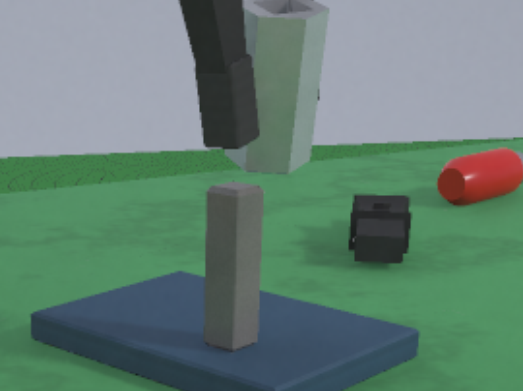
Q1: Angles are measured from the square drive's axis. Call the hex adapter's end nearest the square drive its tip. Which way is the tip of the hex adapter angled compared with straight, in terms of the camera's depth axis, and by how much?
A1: Away from the camera, 13°
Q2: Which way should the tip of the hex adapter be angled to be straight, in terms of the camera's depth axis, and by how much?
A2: Toward the camera, 13°
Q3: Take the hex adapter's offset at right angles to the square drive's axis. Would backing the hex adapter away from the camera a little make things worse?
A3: Yes
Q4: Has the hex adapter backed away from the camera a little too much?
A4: Yes
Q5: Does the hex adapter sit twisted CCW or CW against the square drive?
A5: It sits twisted 22° CW.
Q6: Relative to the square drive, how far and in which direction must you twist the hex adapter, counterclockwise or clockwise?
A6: Twist it 22° counterclockwise.
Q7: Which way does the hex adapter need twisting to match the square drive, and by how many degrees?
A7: Counterclockwise, 22°
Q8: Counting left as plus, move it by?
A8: 7 mm
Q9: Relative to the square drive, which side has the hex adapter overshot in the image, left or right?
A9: Right
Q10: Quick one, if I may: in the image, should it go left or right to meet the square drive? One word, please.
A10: left
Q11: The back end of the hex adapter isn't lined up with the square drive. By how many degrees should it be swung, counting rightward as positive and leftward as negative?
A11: -3°
